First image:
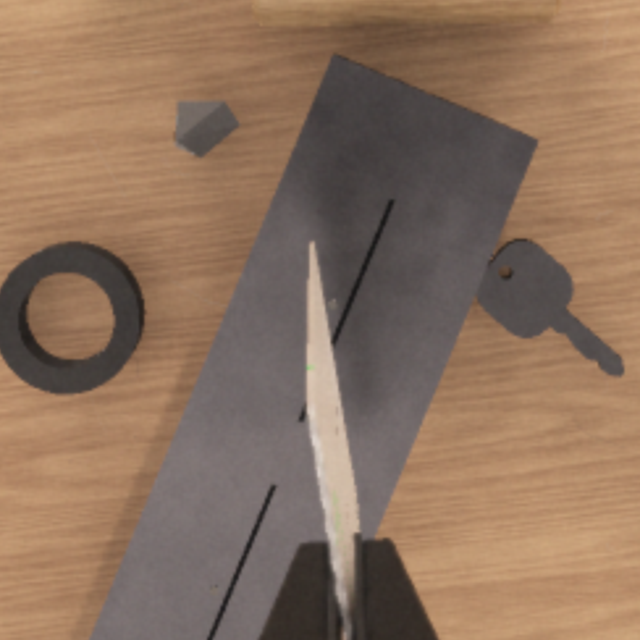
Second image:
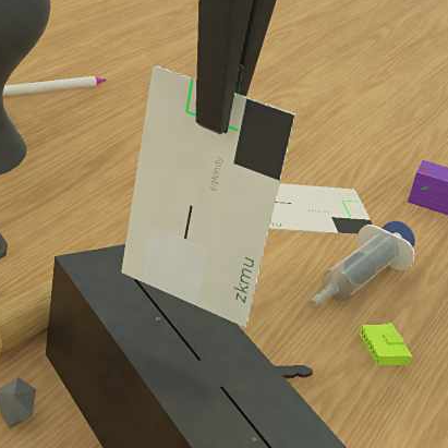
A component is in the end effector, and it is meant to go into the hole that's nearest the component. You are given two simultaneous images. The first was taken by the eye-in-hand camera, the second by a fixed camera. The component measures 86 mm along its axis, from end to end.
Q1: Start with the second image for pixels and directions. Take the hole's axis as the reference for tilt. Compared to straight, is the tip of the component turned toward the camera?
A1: Yes
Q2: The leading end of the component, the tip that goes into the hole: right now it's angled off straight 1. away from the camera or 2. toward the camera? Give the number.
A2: 2
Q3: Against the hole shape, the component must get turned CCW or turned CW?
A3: CW
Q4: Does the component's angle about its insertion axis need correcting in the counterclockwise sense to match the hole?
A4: No.
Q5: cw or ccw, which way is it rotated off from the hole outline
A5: ccw
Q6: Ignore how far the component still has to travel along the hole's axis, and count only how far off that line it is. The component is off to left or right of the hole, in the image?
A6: Right
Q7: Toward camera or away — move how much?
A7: 6.8 mm away from the camera.
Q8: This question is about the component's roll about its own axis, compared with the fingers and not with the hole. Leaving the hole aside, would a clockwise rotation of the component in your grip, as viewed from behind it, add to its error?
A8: No
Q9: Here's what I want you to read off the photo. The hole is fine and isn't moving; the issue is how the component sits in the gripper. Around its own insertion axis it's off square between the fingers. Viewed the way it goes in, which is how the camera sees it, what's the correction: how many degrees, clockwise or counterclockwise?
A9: 6 degrees clockwise
